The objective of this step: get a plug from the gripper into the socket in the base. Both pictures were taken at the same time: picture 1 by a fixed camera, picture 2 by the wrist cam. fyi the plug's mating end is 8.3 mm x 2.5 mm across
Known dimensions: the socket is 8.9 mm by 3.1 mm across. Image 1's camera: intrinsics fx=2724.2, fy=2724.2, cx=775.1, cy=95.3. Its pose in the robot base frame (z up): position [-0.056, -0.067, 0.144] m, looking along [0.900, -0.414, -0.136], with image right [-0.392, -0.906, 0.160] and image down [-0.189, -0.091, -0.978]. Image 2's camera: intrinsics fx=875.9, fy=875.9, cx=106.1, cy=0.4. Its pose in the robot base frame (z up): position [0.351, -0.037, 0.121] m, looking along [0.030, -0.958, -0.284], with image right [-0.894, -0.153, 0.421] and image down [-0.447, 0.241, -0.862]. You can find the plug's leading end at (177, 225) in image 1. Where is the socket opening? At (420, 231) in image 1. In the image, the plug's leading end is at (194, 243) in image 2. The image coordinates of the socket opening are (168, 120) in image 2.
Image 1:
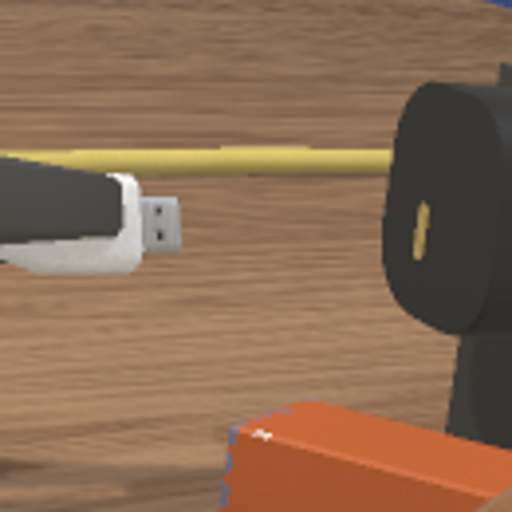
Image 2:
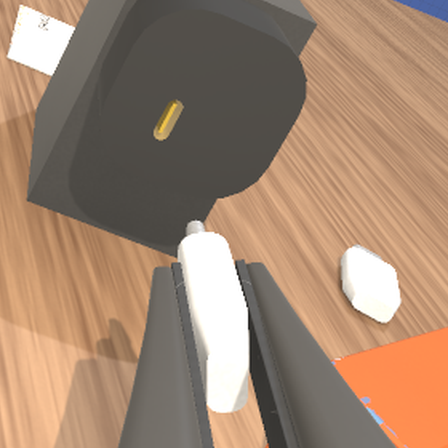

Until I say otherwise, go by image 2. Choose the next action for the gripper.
Twist the plug 26 degrees clockwise, as seen from its tail end. Then guide it straight in.
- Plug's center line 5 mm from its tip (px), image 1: (144, 224)
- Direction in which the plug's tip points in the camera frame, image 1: [0.80, 0.05, 0.60]
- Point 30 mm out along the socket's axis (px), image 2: (186, 207)
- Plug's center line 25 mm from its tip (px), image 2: (225, 368)
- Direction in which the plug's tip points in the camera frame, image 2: [-0.05, -0.33, 0.94]
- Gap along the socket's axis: 39.7 mm
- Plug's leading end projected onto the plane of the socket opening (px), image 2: (168, 120)
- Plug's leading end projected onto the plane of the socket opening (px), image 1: (421, 231)
